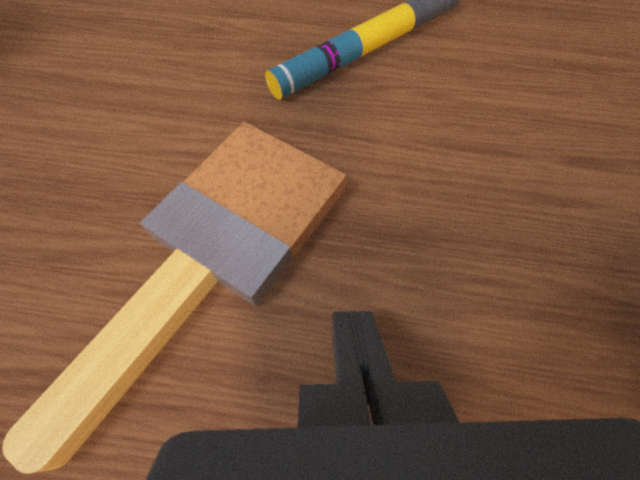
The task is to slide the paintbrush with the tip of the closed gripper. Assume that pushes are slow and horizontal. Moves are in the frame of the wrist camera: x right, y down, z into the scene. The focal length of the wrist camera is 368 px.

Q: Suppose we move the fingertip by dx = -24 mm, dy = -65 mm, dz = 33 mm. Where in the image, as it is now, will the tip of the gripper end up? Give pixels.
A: (295, 174)

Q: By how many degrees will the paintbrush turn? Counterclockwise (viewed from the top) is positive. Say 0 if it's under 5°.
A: 19

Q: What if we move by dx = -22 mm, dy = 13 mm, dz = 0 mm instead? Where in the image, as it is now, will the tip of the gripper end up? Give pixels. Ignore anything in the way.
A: (294, 360)

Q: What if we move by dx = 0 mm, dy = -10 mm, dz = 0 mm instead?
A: (352, 301)

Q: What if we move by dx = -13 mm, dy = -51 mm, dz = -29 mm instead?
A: (319, 183)
